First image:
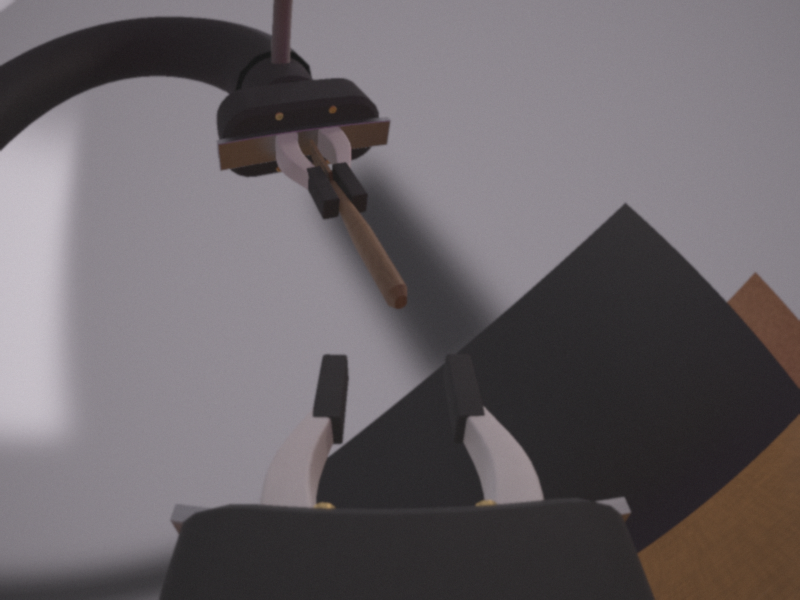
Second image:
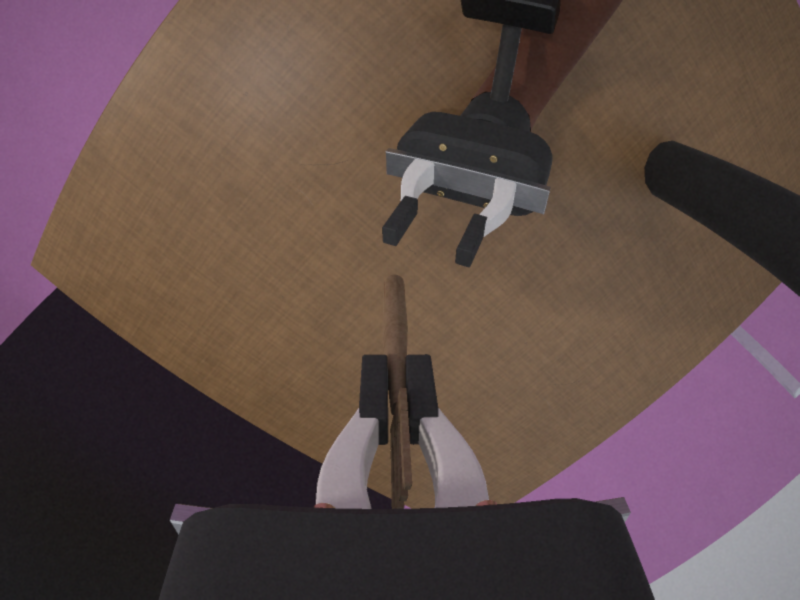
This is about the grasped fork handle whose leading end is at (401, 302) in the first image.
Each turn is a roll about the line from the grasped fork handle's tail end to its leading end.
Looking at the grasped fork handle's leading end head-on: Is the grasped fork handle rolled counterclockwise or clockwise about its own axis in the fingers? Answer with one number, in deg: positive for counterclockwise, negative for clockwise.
9
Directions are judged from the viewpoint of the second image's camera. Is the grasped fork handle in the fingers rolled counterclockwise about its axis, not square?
no
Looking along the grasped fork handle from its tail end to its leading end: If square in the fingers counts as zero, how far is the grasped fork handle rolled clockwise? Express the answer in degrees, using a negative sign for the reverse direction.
9
